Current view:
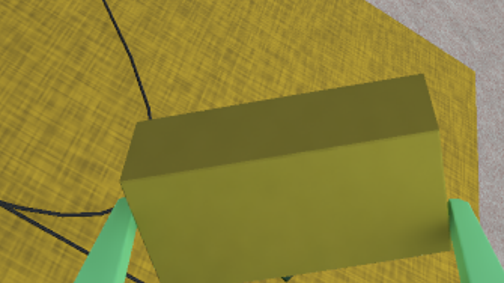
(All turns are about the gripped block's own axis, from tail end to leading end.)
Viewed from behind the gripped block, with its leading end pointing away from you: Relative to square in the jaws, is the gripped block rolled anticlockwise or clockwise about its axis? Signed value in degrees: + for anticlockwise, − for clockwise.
12
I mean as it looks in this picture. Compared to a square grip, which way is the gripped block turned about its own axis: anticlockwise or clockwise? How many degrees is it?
12° anticlockwise
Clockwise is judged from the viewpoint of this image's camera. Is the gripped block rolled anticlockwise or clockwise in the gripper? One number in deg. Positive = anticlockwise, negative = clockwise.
12
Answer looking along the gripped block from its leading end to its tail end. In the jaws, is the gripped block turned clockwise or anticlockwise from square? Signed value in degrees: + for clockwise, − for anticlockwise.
12
